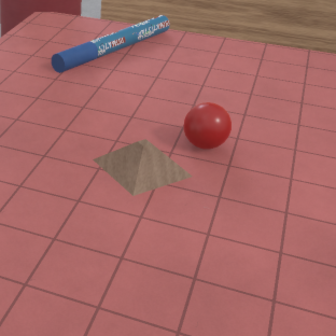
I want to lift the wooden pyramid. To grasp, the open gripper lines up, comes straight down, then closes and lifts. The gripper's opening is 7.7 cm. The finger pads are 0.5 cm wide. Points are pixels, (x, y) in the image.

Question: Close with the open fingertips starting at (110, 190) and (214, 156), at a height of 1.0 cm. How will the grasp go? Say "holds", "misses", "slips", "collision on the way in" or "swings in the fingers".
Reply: misses
